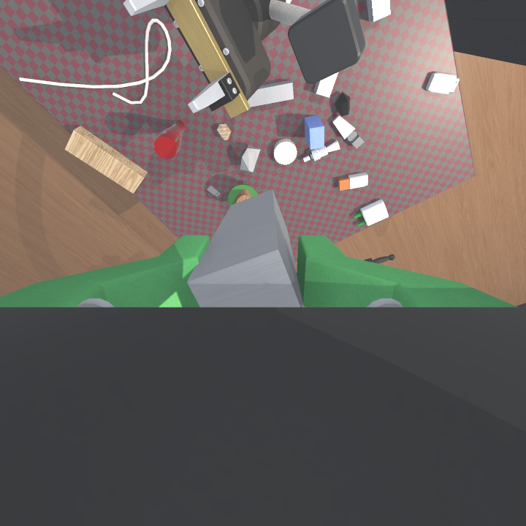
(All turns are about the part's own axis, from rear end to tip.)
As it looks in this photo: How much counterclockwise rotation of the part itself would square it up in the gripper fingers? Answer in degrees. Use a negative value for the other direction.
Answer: -21
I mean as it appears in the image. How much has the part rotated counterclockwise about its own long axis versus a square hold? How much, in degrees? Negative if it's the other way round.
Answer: 21
